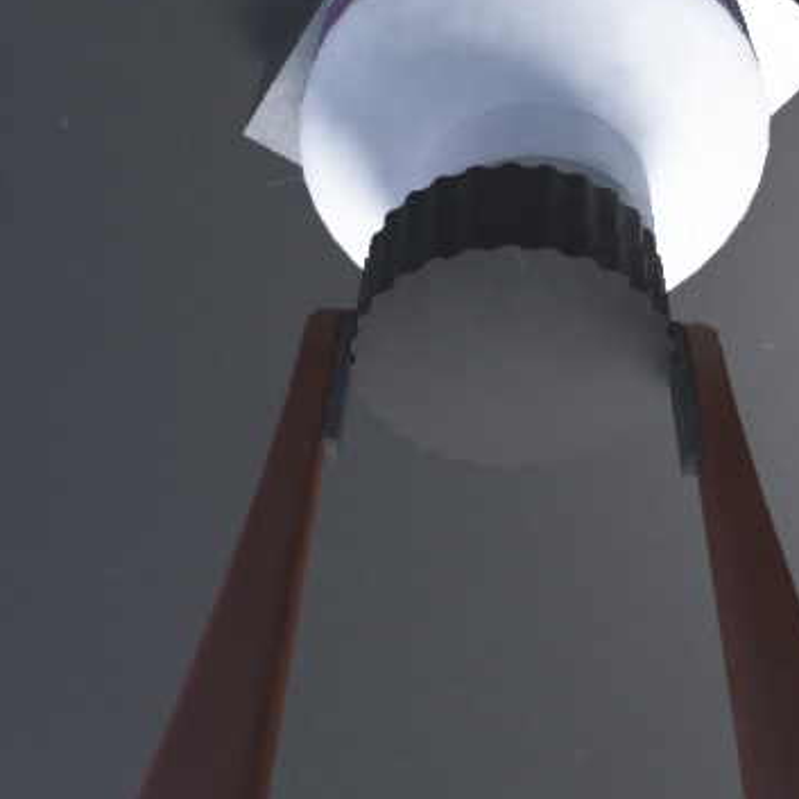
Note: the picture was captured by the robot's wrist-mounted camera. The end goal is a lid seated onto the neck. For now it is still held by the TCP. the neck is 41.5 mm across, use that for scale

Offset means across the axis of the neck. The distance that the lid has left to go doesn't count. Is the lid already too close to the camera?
Yes

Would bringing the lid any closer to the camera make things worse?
Yes

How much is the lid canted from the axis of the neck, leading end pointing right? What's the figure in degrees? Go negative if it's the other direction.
0.0

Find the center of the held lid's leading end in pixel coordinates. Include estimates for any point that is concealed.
(512, 285)

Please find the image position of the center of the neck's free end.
(532, 254)

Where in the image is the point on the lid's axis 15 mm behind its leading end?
(511, 353)

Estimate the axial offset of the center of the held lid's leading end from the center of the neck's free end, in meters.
0.0094 m

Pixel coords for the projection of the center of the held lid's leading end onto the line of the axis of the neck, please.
(532, 292)

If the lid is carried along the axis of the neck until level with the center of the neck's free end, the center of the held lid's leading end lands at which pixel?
(512, 247)
